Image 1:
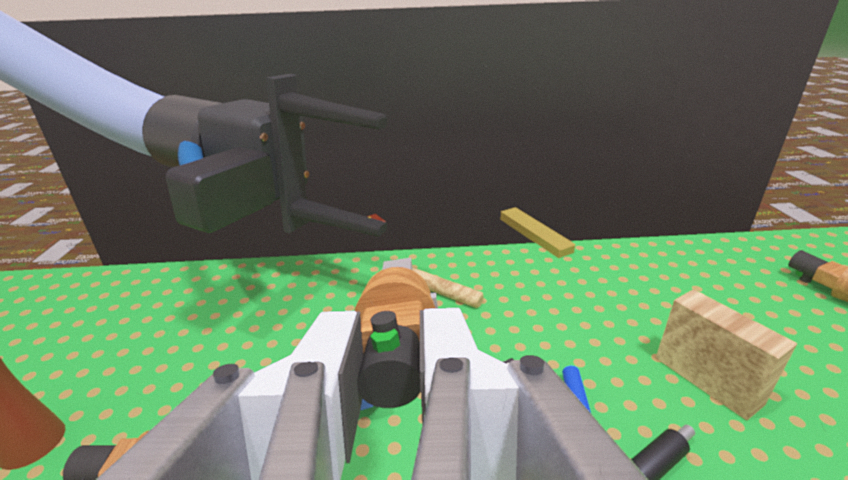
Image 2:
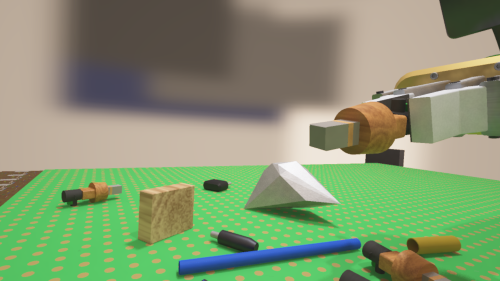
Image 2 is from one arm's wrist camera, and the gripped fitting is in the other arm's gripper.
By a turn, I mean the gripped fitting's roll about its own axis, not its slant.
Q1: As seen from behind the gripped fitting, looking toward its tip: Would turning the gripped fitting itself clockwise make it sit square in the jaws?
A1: Yes
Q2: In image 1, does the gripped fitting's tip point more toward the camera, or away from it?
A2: Away
